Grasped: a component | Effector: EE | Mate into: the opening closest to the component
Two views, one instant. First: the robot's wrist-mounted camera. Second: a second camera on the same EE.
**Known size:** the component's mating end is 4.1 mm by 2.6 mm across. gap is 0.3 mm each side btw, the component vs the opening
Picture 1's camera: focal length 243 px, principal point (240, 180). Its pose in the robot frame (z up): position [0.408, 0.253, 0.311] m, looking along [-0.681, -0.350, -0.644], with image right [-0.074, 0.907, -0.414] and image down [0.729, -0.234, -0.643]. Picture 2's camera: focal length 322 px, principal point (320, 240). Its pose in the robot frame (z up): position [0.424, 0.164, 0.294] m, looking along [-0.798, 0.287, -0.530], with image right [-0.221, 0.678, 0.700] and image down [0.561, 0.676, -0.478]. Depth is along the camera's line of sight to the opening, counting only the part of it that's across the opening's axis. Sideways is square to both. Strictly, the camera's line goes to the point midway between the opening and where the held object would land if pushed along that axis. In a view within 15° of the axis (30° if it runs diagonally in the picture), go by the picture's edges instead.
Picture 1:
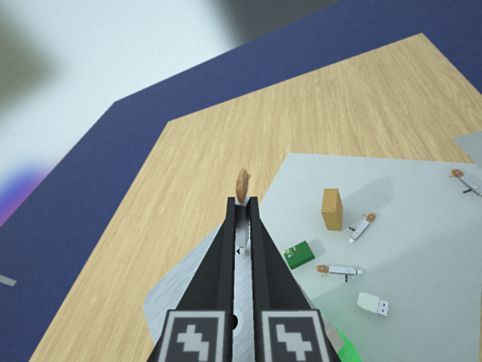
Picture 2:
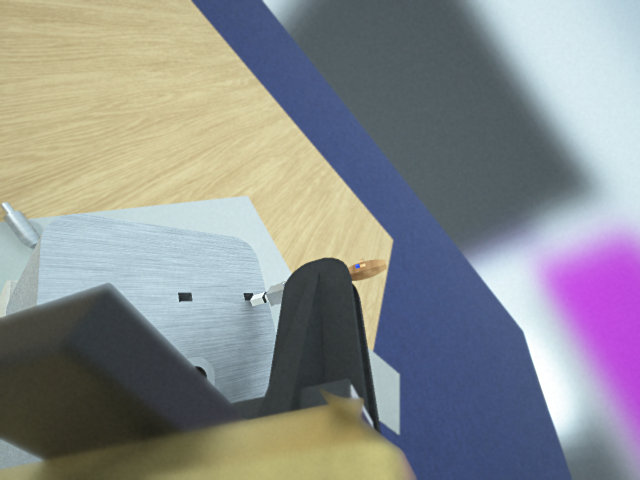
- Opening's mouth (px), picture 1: (240, 250)
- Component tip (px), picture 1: (242, 250)
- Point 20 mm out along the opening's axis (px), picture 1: (224, 231)
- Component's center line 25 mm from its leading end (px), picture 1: (242, 217)
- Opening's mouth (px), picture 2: (249, 296)
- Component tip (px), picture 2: (252, 300)
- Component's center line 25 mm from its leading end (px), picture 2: (313, 284)
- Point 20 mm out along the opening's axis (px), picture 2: (281, 274)
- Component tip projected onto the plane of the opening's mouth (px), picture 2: (251, 301)
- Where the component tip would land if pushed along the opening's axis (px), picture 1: (243, 251)
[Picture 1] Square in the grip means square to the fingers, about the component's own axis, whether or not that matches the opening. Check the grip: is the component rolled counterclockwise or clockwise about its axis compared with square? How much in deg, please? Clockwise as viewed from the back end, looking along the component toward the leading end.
Hard to tell from this view: somewhere between 30 degrees clockwise and 2 degrees clockwise. A closer look or another angle would help.
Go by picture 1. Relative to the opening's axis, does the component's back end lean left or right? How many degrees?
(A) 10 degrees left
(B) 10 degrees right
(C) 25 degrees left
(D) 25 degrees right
D
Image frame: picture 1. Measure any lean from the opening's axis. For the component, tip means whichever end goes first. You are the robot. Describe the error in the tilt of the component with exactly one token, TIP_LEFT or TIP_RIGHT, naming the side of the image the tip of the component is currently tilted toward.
TIP_LEFT
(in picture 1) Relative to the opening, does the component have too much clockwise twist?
No.
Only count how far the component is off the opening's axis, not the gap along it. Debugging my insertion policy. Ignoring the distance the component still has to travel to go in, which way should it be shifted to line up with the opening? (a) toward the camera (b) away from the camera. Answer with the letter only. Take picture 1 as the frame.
b
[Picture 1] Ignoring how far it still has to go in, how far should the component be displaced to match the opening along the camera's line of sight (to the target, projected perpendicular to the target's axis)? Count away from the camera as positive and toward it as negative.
+2 mm
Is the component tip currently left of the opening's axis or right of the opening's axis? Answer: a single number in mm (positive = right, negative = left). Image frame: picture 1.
1
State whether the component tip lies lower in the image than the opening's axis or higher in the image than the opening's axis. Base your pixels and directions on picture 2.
Lower
